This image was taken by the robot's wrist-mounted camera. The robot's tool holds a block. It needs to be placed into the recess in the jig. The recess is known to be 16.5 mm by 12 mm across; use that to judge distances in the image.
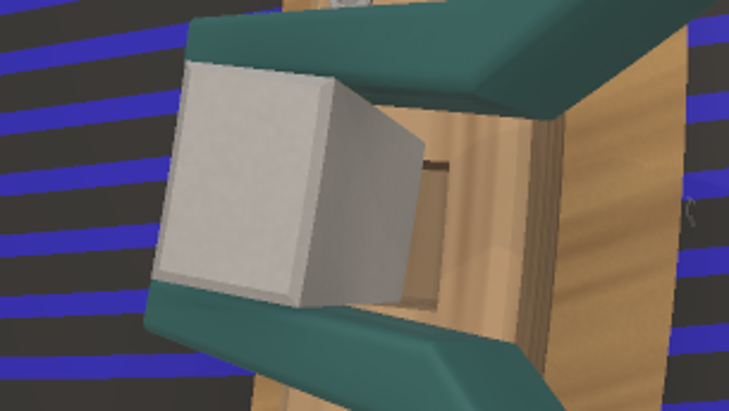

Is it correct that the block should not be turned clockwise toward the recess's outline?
Yes

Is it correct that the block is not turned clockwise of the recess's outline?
No

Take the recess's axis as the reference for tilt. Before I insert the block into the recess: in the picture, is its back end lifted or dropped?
Lifted

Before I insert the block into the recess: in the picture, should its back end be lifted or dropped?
Dropped

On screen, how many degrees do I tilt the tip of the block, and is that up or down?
2°, up

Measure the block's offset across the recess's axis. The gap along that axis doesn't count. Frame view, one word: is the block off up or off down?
up

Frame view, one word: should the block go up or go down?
down

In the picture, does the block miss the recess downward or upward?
It misses upward in the picture.

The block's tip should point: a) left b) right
b
